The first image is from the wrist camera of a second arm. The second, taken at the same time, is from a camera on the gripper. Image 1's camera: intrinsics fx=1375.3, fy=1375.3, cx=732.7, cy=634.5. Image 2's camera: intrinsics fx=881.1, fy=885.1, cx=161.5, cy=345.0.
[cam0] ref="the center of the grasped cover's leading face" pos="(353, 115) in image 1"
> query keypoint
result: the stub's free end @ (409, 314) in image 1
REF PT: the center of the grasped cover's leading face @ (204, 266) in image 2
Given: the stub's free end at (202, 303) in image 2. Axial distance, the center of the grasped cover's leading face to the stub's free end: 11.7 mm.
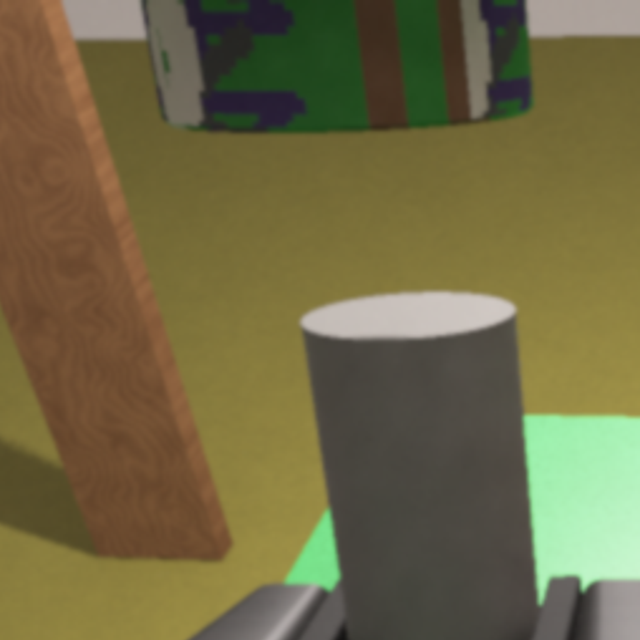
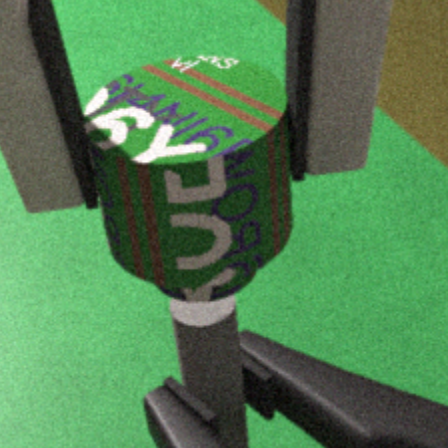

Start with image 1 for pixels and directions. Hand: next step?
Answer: Move the grasped cover 1.8 mm right and 3.1 mm away from the camera. Then slide it straight on.
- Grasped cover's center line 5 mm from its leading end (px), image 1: (341, 16)
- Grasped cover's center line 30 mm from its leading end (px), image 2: (186, 120)
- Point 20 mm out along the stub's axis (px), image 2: (191, 219)
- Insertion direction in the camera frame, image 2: [0.13, 0.71, 0.70]
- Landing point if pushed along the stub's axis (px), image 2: (209, 314)
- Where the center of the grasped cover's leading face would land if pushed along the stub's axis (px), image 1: (380, 327)
